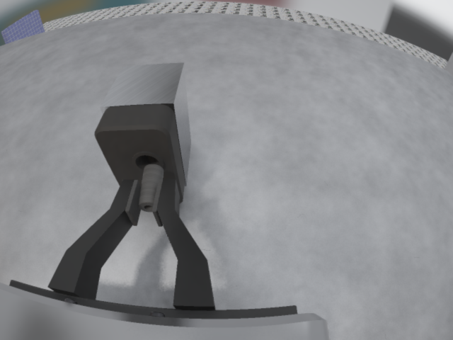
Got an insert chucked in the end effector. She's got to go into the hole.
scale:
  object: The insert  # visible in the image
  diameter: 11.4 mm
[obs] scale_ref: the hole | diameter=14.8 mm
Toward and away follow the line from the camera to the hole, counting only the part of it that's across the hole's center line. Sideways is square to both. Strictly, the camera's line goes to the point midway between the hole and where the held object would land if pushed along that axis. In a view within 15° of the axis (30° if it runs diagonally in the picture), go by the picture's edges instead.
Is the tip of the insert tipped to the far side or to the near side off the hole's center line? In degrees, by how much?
Near side, 1°
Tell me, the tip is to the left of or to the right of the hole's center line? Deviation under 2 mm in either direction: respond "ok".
Right
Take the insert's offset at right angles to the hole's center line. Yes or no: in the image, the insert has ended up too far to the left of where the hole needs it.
No
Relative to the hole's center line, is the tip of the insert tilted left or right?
Left
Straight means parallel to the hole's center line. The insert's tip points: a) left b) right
a
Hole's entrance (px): (147, 163)
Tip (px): (153, 170)
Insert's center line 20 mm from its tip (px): (149, 201)
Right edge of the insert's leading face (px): (163, 172)
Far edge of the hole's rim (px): (146, 170)
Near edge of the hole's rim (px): (149, 155)
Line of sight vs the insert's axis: 55°
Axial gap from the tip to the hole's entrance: 5.0 mm
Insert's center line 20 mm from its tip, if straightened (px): (148, 200)
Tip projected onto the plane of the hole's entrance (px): (155, 163)
